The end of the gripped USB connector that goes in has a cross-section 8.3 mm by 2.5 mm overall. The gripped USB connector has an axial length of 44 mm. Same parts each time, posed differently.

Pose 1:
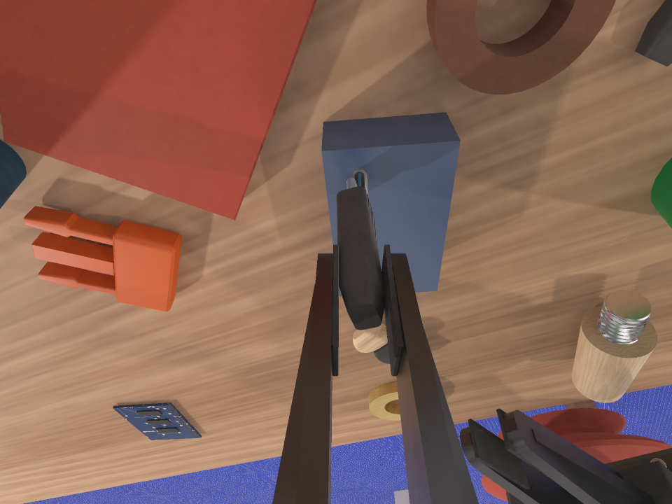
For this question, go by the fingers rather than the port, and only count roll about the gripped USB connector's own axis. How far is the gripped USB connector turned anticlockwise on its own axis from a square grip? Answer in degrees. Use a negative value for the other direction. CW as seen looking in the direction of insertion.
+18

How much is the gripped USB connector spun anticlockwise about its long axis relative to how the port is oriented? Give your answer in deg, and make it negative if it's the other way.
+13

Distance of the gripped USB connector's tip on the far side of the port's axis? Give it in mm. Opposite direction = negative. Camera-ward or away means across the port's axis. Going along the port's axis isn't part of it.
+0.5

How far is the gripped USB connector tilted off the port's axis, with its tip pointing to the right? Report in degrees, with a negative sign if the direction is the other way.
-1

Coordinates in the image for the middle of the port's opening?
[359, 184]

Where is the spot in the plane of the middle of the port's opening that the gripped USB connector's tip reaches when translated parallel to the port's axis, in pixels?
[353, 186]

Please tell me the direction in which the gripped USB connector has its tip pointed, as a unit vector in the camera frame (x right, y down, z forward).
[-0.02, -0.69, 0.72]

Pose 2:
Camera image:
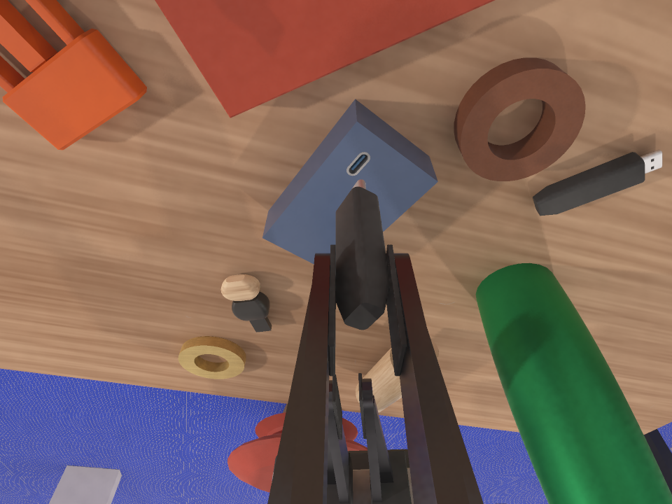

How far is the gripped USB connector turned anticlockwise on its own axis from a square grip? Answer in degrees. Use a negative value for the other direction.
-30

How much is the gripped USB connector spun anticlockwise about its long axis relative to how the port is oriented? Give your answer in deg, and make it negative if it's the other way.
+7

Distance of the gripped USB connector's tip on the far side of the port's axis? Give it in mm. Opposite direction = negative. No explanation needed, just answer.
-5.2

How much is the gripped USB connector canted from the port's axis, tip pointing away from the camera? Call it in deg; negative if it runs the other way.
+1

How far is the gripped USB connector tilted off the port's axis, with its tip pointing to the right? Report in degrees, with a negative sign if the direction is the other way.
0

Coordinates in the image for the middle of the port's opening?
[358, 164]

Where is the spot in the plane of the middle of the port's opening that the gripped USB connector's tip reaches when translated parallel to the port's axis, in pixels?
[353, 150]

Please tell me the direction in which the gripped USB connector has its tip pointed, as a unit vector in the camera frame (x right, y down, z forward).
[-0.01, -0.68, 0.73]
